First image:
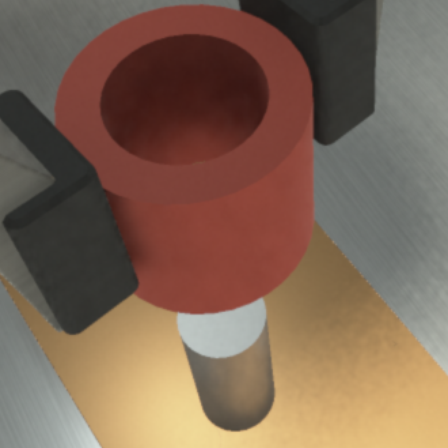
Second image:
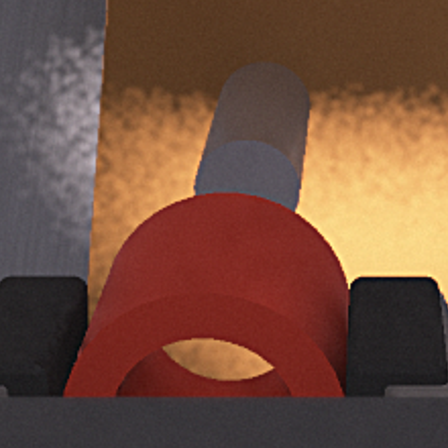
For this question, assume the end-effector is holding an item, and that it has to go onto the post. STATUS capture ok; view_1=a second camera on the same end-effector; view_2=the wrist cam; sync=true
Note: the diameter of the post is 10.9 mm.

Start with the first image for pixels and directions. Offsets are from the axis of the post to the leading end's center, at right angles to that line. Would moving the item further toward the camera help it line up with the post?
No

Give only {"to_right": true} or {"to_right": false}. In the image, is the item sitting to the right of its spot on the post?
{"to_right": true}

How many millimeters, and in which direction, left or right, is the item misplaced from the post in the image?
1 mm, right
